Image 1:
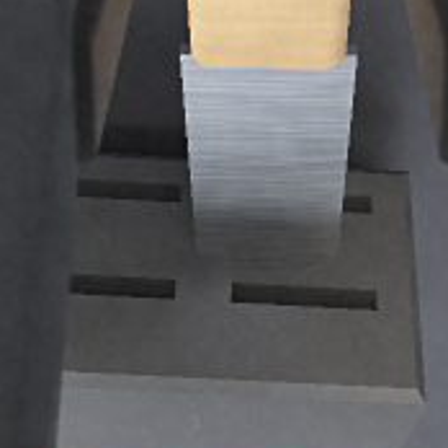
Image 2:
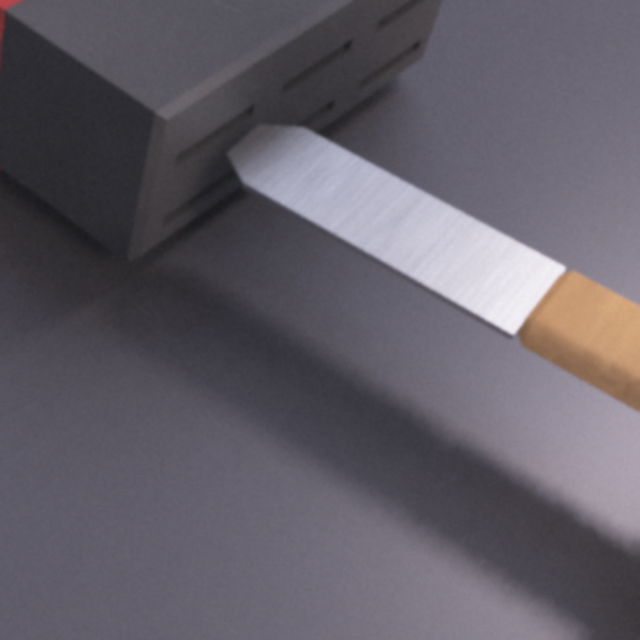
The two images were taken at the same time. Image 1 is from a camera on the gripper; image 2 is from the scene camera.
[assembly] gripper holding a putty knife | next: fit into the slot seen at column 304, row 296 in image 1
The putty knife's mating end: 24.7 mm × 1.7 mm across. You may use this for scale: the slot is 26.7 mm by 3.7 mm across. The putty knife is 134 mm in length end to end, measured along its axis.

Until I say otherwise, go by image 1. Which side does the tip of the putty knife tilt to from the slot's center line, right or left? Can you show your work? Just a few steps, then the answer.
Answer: Tip at (267, 267)
50 mm back along its center line: (268, 128)
If it were straight, that would be at (304, 128)
The difference has a component of 34.5 px left
At about 6.59 px/mm, that's 34.5 / 6.59 = 5.2 mm
Its tail end leans asin(5.2 / 50) = 6° that way, so its tip points right
Final answer: Right
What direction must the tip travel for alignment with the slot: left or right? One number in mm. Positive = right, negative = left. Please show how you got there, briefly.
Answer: Tip at (267, 267), slot at (304, 296)
Gap along the axis ≈ 2.8 mm
Pushed straight in, it lands at (265, 274)
Its miss has a component of 43.9 px left
Scale that way ≈ 5.56 px/mm
Offset = 43.9 / 5.56 = 7.9 mm
Final answer: 7.9
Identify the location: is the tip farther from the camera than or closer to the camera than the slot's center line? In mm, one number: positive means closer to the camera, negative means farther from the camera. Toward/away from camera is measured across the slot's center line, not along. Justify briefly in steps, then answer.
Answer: Image 1: tip at (267, 267), slot at (304, 296)
Image 2: tip at (242, 140), slot at (215, 135)
Let g be the gap along the axis, d the offset away from image 1's camera, and s the offset to the right in image 1
s ≈ -7.9 mm
In image 1 it looks 2.2 mm out along the axis: 0.41 g + 0.91 d + 0.04 s = 2.2
In image 2 it looks 5.6 mm out along the axis: 0.92 g + 0.19 d - 0.35 s = 5.6
Solving: g = 2.8 mm, d = 1.5 mm
Final answer: -1.5
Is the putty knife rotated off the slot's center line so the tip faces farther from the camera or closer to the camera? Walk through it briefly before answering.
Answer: Tip at (267, 267)
50 mm back along its center line: (268, 128)
If it were straight, that would be at (304, 128)
The difference has a component of 10.2 px closer to the camera
At about 5.85 px/mm, that's 10.2 / 5.85 = 1.7 mm
Its tail end leans asin(1.7 / 50) = 2° that way, so its tip points farther from the camera
Final answer: Farther
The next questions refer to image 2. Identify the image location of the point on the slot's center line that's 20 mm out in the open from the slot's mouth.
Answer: (287, 183)
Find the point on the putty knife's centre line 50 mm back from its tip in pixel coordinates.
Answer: (443, 250)
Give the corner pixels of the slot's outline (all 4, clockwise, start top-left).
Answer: (176, 155), (255, 103), (252, 115), (173, 168)
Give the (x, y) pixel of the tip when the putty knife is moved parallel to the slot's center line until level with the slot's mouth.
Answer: (232, 133)
